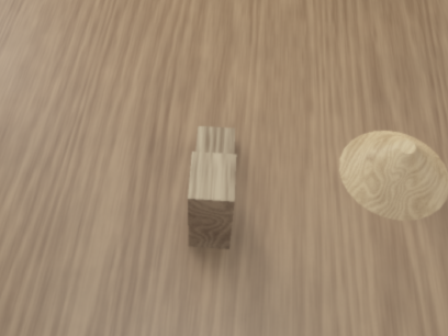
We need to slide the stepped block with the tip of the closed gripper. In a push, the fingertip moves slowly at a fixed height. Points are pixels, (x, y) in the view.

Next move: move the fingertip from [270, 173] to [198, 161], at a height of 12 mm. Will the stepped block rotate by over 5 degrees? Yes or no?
Yes
